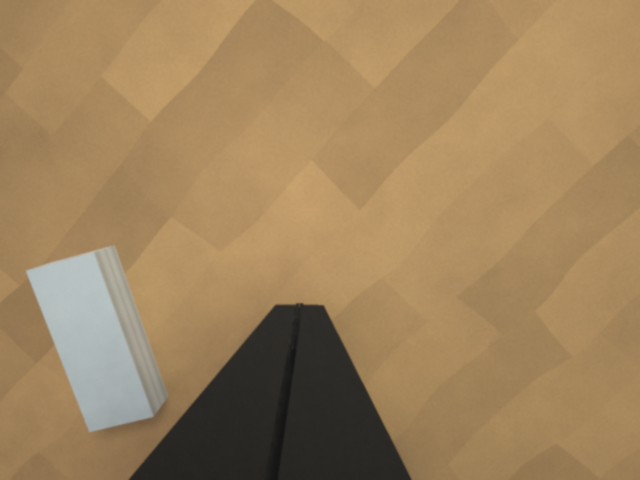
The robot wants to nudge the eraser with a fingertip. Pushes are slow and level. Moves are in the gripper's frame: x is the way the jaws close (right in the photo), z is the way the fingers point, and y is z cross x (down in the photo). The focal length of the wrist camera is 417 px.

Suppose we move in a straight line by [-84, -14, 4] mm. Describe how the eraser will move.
It slides, and turns counterclockwise by about 45° (seen from above).

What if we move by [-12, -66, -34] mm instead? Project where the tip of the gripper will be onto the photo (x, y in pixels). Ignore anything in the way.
[210, 143]

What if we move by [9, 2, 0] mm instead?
[327, 320]
